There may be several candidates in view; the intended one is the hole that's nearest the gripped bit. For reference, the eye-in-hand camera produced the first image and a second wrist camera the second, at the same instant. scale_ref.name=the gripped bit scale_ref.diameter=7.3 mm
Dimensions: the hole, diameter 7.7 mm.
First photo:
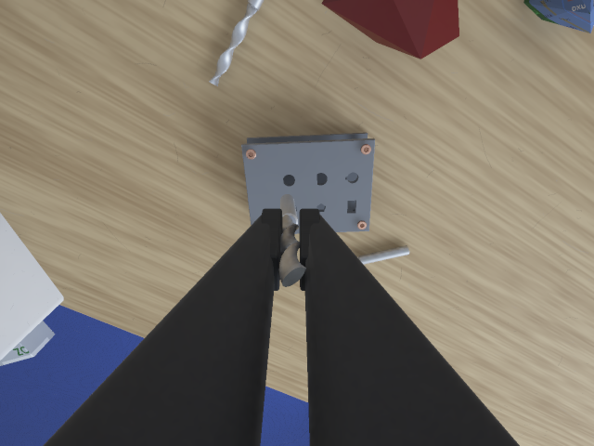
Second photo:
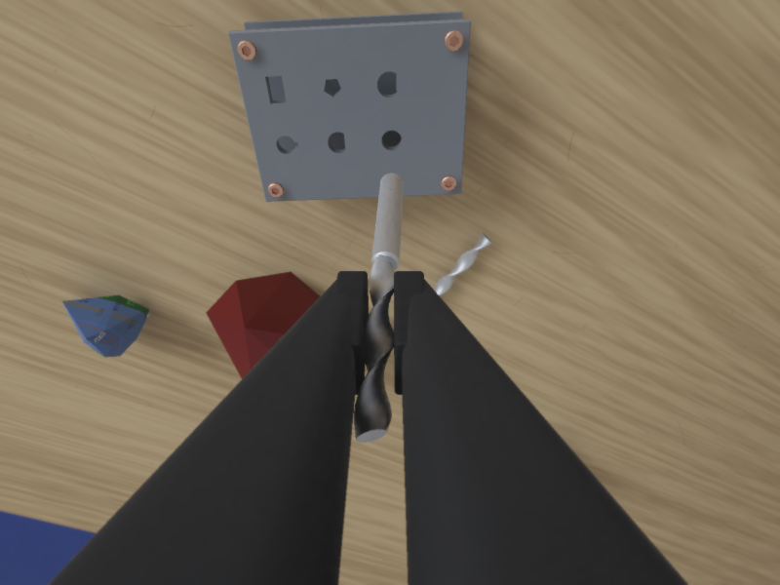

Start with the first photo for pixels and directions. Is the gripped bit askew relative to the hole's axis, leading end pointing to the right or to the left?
Left
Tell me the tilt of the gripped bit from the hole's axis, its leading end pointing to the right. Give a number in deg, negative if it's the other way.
-2
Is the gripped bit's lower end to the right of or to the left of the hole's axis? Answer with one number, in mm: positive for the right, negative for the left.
0.0
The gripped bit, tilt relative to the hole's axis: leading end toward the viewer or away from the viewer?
Away
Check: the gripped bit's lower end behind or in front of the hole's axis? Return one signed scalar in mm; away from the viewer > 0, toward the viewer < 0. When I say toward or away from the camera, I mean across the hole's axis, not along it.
-0.6
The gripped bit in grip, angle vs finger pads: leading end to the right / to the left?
Left
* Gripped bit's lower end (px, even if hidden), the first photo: (287, 200)
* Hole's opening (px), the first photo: (289, 180)
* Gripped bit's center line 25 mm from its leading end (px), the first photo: (288, 213)
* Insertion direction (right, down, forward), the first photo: [0.00, -0.43, 0.90]
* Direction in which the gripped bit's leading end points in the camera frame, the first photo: [-0.05, -0.29, 0.95]
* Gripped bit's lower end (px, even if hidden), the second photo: (392, 182)
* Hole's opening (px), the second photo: (391, 140)
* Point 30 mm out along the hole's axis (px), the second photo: (392, 172)
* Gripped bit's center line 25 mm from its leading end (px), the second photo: (388, 231)
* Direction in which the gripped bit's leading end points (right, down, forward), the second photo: [0.05, -0.71, 0.70]
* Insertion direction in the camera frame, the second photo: [0.00, -0.61, 0.80]
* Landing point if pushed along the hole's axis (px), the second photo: (391, 142)
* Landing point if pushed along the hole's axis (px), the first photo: (288, 179)
